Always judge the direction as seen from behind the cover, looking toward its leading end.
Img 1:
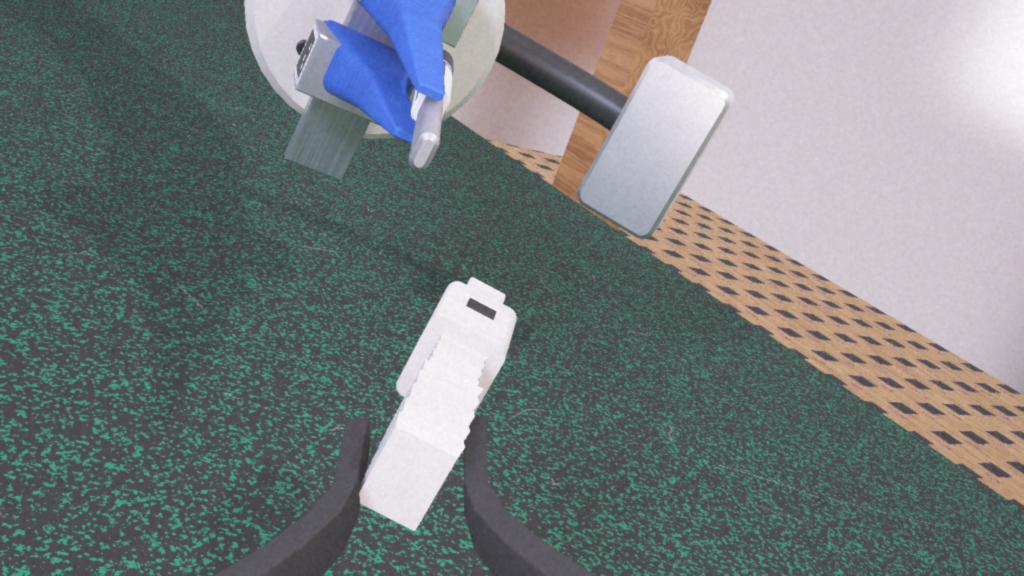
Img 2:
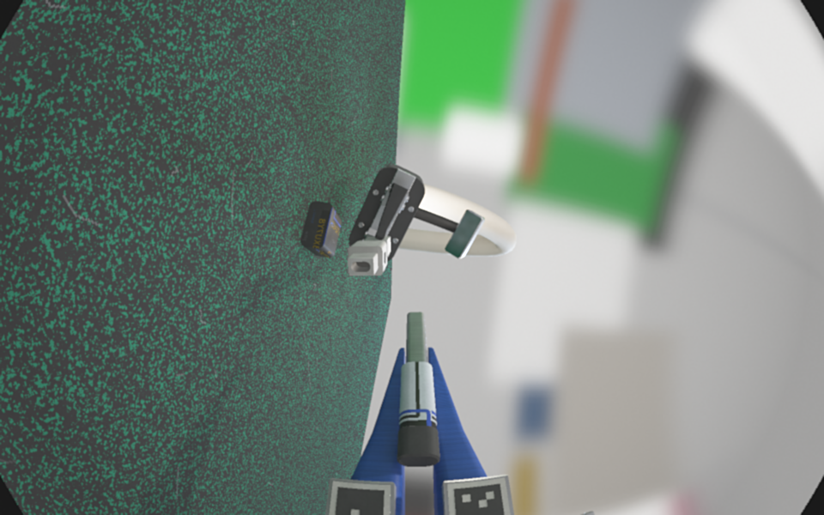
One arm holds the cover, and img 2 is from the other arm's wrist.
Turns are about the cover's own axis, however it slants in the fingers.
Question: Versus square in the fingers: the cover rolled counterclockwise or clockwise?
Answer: clockwise
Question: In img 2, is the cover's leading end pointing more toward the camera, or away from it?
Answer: toward
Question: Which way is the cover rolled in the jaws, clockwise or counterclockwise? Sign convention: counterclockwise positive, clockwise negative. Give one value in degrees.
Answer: -27
